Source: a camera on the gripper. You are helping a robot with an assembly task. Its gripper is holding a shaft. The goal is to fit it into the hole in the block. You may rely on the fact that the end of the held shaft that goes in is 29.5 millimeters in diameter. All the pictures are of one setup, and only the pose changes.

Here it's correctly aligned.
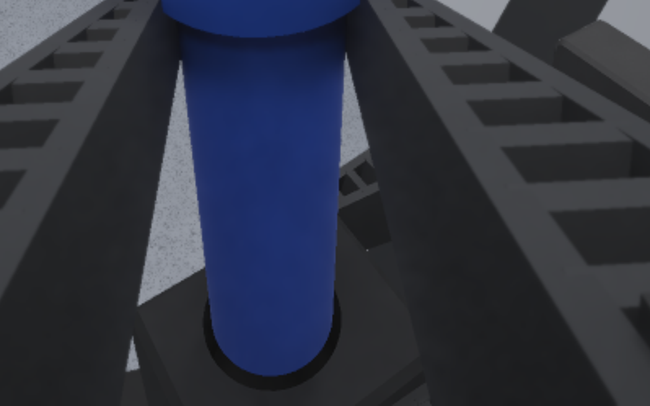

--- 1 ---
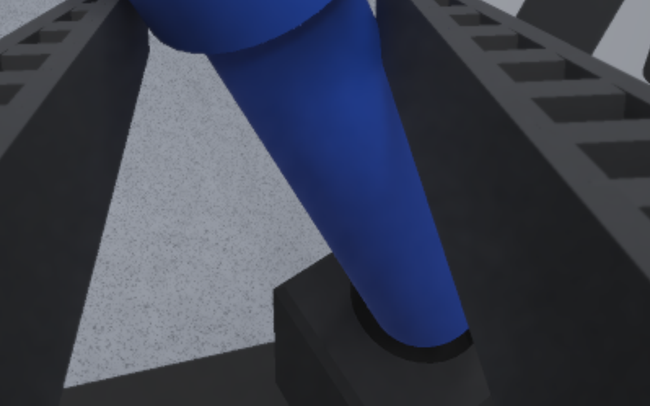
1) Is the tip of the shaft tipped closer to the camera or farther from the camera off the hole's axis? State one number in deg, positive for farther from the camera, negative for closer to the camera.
9
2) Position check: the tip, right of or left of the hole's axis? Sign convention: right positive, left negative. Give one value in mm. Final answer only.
2

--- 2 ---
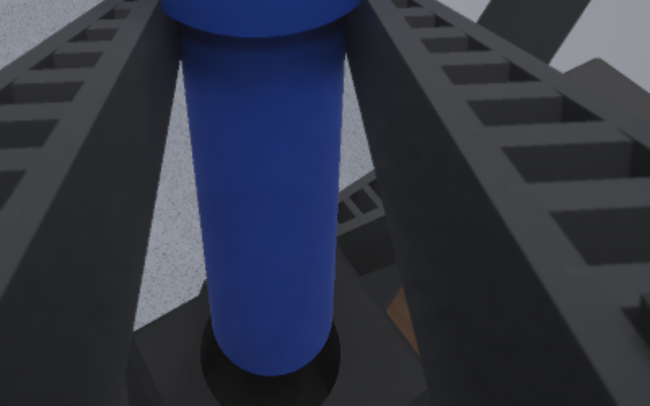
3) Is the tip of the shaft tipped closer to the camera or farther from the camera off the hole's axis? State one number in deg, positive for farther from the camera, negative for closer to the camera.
1
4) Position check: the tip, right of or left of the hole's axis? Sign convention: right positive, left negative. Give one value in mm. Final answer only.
-1

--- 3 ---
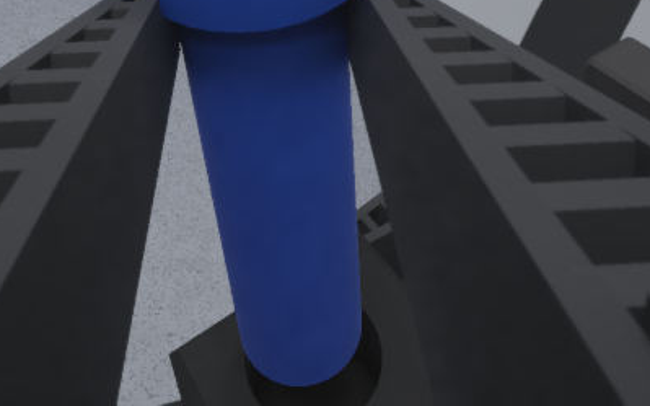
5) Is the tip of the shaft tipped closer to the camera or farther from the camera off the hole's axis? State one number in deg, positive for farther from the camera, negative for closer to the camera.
0
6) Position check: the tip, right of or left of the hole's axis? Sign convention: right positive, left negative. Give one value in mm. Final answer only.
-2

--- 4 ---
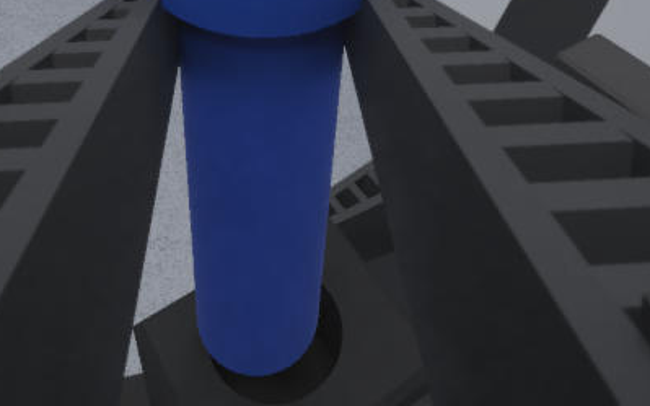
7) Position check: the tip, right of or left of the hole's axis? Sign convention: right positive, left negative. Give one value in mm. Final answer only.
-4

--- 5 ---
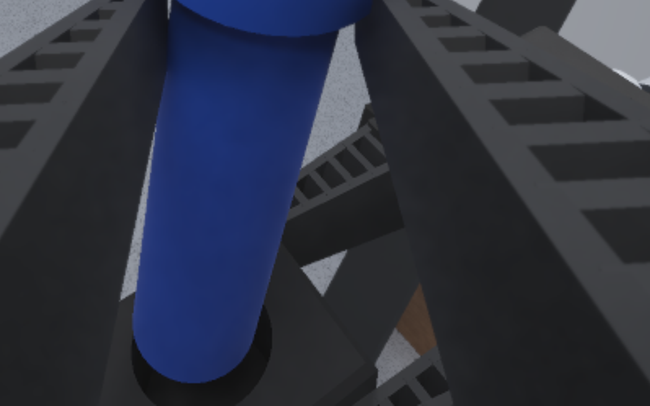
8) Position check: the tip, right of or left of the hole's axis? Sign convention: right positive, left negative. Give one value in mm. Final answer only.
-1

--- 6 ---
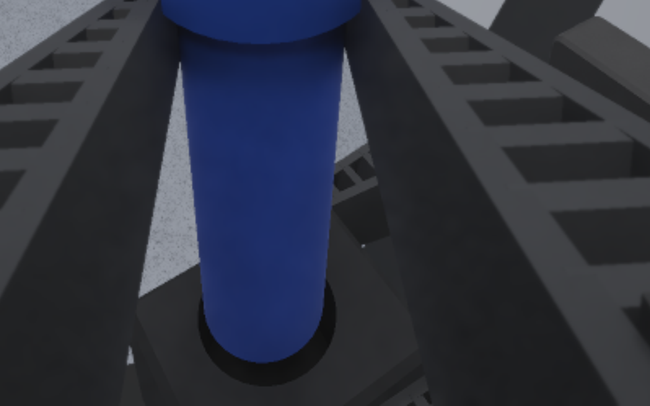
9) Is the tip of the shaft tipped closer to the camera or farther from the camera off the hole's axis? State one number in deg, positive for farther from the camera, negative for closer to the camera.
2
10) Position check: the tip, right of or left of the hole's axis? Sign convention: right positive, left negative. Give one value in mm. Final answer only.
-1

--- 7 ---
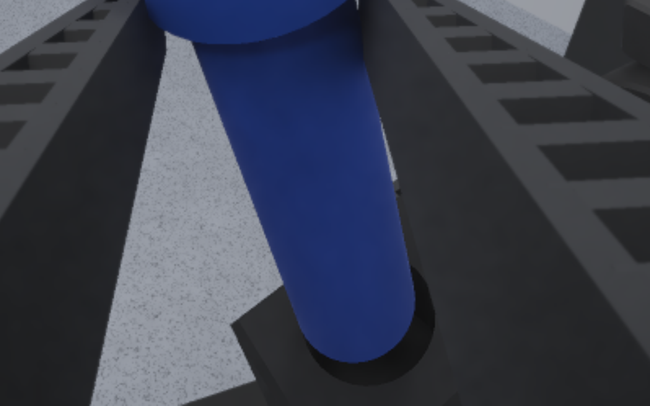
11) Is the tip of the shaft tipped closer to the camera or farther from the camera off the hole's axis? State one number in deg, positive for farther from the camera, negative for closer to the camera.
1
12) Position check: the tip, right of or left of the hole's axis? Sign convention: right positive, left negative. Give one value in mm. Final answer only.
-2
